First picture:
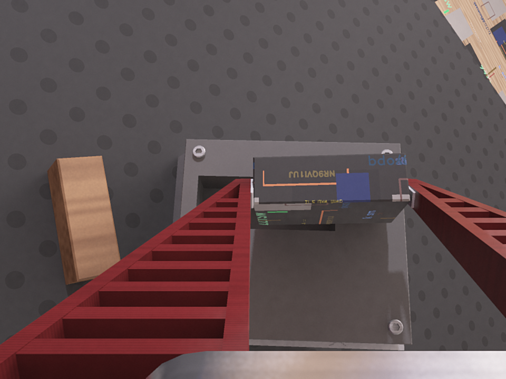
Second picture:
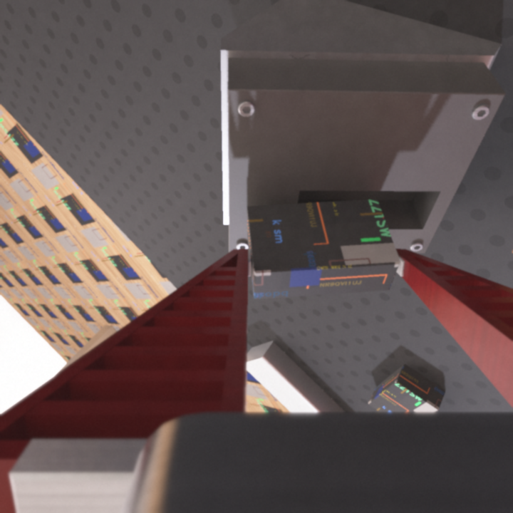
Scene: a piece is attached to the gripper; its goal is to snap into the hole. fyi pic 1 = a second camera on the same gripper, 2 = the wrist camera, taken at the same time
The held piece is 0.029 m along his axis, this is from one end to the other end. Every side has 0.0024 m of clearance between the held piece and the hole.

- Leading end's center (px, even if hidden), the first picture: x=323, y=203
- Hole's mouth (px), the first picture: x=265, y=202
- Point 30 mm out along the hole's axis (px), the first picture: x=265, y=176
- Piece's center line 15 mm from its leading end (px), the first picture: x=326, y=191
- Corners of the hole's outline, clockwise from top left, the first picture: x=198, y=175, x=334, y=178, x=335, y=231, x=194, y=227
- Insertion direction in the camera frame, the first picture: [0.03, 0.29, 0.96]
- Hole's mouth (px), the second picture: x=364, y=211
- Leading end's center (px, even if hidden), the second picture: x=310, y=216
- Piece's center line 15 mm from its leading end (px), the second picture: x=317, y=248
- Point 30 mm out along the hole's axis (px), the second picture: x=381, y=275
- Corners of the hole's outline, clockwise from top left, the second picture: x=299, y=190, x=440, y=191, x=422, y=229, x=293, y=229
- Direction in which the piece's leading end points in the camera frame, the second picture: [-0.08, -0.77, 0.63]
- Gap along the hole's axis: 4.0 mm
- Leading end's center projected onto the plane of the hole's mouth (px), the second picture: x=308, y=208
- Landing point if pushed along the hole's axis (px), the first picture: x=322, y=206

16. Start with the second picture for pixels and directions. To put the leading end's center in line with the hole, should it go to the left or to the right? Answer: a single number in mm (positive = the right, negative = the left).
+19.3

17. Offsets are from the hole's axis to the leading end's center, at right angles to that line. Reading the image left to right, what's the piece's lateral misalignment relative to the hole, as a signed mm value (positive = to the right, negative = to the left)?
-19.3 mm

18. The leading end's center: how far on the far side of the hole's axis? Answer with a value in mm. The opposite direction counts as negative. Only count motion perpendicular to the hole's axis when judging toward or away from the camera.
-7.3

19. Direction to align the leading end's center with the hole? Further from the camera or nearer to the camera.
Further

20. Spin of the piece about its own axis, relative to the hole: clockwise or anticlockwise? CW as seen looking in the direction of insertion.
Anticlockwise

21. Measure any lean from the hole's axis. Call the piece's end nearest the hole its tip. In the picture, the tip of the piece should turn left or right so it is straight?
right

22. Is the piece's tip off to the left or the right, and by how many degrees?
The left, 3°
